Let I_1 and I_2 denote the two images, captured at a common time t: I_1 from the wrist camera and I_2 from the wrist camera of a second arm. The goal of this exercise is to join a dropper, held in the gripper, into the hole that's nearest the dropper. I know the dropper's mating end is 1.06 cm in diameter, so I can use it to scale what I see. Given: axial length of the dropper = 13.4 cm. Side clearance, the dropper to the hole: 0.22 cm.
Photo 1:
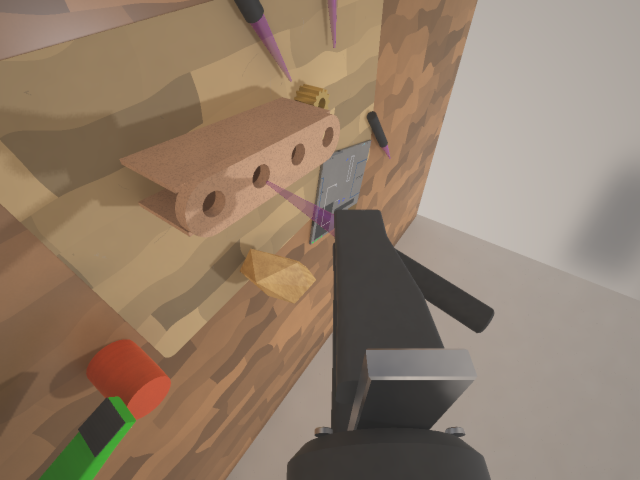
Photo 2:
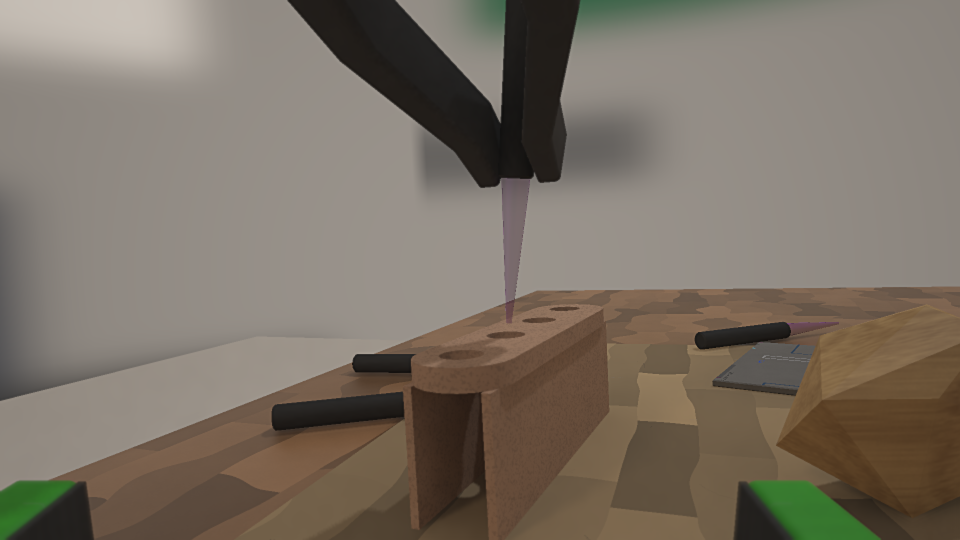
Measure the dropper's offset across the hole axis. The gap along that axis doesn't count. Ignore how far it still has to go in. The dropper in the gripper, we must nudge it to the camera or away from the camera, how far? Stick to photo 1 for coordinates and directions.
To the camera, 0.7 mm.

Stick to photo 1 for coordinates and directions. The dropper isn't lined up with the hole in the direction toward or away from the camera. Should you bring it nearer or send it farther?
Nearer

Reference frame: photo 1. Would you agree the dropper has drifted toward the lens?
No

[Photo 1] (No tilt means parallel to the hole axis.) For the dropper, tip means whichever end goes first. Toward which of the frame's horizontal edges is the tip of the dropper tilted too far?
Toward the top edge

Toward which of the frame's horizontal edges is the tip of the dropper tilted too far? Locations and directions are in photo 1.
Toward the top edge

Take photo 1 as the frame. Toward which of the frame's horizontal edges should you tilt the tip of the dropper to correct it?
Toward the bottom edge

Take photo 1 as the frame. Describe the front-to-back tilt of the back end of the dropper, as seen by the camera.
Leaning away from the camera

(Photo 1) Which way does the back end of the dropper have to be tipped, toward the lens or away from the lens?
Toward the lens

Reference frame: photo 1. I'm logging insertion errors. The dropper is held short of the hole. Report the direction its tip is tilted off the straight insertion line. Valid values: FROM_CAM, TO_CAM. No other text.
TO_CAM

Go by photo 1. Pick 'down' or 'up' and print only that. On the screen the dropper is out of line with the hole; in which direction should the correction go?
up

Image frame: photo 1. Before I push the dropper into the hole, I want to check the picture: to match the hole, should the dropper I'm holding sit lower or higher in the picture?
higher
